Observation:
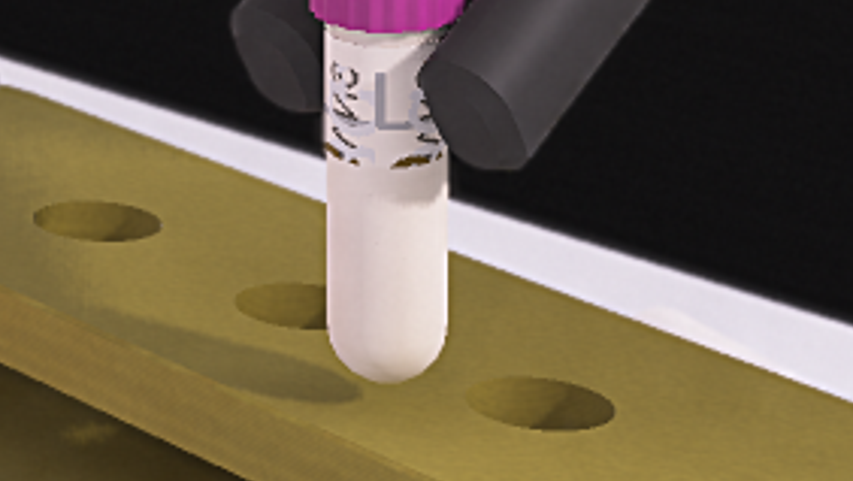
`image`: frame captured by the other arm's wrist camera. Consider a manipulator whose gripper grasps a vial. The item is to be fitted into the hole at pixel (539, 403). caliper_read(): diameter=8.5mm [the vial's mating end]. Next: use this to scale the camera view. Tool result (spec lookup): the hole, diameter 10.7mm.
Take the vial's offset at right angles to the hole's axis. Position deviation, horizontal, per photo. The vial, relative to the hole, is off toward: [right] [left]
Left
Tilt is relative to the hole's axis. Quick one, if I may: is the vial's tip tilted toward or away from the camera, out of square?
Away
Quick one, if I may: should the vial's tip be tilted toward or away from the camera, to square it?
Toward
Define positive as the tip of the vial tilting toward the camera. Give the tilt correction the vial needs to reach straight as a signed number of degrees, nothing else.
5
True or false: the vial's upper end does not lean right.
true
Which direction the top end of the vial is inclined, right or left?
It is inclined to the left.
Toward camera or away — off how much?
4 mm toward the camera.
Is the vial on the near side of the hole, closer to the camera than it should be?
Yes
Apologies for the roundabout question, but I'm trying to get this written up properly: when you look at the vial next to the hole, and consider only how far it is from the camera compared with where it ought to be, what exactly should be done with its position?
Move it farther from the camera
